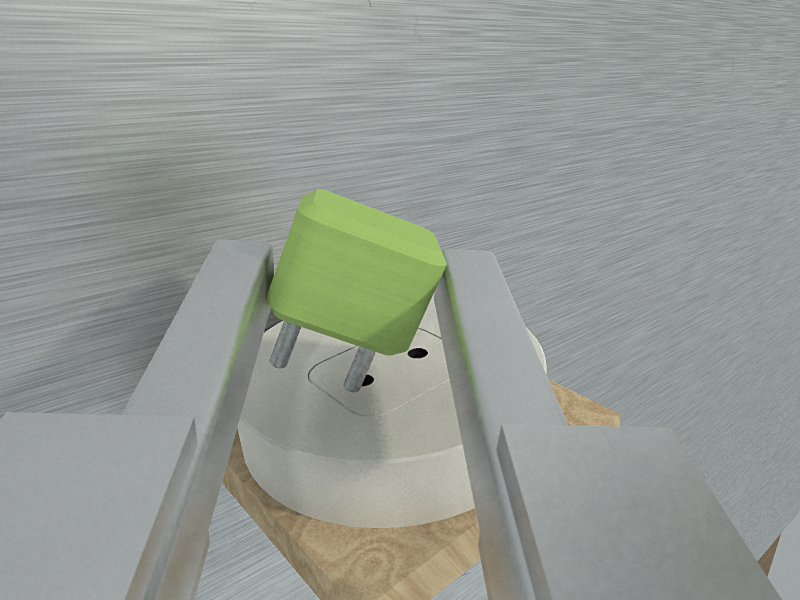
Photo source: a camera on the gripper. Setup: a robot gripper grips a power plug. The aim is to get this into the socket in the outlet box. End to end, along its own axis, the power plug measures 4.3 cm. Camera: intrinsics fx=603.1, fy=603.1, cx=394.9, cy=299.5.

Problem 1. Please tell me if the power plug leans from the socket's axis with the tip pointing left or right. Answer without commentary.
left
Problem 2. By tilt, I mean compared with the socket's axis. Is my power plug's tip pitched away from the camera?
No.
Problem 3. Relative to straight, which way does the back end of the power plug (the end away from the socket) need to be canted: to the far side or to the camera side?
Camera side
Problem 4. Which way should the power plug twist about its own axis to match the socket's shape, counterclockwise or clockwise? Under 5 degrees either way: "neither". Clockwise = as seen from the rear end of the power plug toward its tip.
counterclockwise
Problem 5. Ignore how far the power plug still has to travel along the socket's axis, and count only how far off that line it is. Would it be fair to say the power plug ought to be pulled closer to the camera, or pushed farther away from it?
pushed
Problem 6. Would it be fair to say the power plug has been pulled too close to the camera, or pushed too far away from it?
pulled
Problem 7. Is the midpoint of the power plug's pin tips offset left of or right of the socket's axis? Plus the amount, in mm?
left, 19.9 mm
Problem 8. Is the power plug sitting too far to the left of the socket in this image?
Yes
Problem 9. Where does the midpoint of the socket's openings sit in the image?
(391, 366)
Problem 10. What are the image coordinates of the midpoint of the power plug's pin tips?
(314, 376)
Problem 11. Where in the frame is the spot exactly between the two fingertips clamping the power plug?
(355, 272)
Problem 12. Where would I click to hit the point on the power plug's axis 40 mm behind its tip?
(373, 229)
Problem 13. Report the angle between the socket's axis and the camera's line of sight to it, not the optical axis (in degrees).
58 degrees
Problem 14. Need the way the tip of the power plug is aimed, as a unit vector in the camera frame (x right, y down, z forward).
[-0.37, 0.87, 0.32]
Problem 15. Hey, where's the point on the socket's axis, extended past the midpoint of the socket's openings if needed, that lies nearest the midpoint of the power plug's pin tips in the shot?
(389, 345)
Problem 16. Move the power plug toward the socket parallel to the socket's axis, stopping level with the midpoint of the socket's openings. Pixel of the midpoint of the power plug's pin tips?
(317, 398)
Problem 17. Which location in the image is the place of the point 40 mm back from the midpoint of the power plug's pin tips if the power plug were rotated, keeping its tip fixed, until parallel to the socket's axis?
(291, 221)
